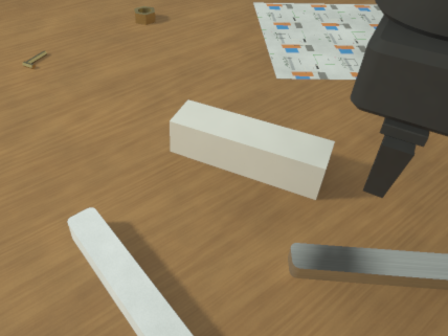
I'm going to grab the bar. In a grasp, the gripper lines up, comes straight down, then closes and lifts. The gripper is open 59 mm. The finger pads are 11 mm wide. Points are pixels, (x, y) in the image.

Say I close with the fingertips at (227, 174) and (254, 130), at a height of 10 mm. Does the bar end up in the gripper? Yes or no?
Yes
